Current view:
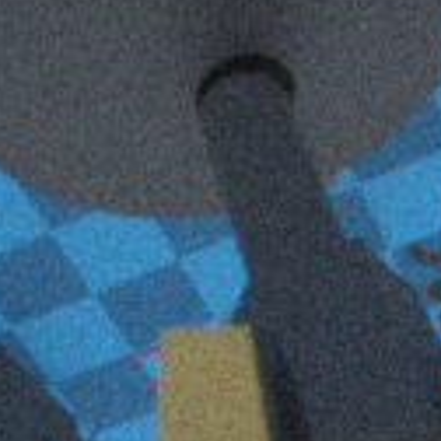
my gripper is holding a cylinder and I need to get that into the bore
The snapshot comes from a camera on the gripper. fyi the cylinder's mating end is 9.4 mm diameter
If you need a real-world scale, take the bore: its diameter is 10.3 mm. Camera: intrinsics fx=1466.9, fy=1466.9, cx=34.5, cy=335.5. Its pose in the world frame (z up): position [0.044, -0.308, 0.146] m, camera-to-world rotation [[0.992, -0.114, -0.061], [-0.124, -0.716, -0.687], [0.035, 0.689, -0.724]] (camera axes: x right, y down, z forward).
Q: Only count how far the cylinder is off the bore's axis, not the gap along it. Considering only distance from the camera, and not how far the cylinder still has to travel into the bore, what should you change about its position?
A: Move it closer to the camera
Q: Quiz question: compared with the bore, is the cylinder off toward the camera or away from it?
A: Away from it
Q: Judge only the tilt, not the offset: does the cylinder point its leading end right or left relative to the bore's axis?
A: Left
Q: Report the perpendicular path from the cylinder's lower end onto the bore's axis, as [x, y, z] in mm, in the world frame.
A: [0.5, 1.3, 0.0]
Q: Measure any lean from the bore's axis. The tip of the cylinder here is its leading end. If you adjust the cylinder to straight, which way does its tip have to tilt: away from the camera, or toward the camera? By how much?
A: Toward the camera, 2 degrees
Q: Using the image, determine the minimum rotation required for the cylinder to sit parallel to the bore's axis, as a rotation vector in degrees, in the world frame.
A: [3, -3, 0]
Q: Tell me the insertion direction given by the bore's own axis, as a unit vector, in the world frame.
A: [0.00, 0.00, -1.00]
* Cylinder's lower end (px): (242,113)
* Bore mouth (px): (245,96)
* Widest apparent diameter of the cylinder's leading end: 94 px
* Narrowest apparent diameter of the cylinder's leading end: 76 px
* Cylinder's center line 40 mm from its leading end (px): (339,373)
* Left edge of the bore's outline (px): (196,109)
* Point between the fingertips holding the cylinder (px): (355,405)
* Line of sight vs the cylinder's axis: 34°
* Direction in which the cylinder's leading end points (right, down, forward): [-0.09, -0.64, 0.76]
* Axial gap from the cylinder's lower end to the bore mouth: 1 mm
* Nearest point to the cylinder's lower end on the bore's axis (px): (247,102)
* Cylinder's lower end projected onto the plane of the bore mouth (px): (241,106)
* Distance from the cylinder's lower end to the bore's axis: 1 mm
